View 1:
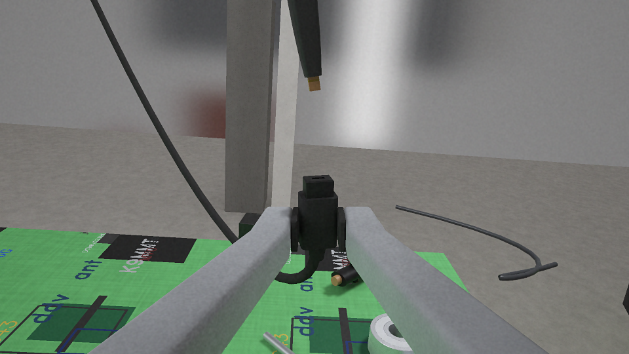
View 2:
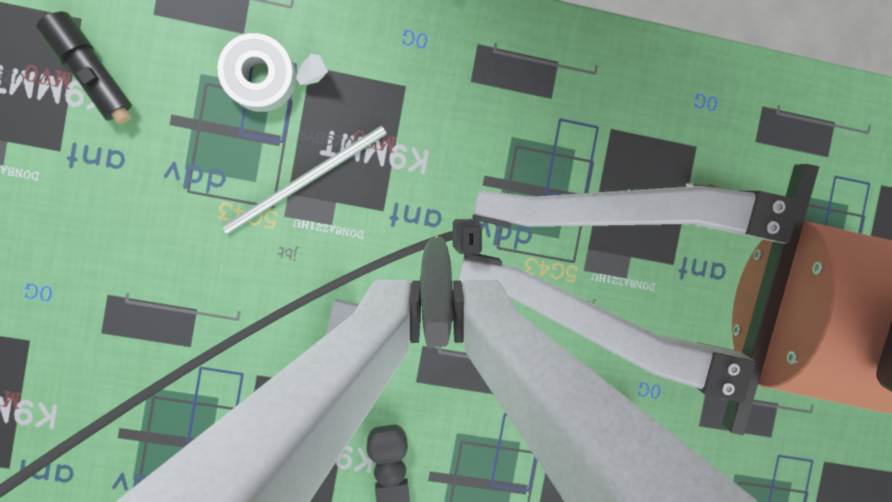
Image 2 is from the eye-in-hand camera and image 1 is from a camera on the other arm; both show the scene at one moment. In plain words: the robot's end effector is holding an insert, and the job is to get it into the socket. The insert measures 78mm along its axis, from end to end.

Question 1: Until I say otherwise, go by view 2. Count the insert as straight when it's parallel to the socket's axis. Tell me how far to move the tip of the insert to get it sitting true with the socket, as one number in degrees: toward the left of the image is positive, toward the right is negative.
4°
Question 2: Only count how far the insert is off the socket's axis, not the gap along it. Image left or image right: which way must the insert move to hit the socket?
Image right
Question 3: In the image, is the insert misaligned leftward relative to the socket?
Yes
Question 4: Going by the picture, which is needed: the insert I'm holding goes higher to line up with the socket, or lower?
lower
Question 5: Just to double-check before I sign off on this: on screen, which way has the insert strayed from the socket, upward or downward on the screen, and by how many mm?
Upward, 1.6 mm
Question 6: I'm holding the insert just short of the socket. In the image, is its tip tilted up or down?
Up
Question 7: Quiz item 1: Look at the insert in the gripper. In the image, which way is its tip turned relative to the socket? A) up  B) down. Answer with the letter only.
A
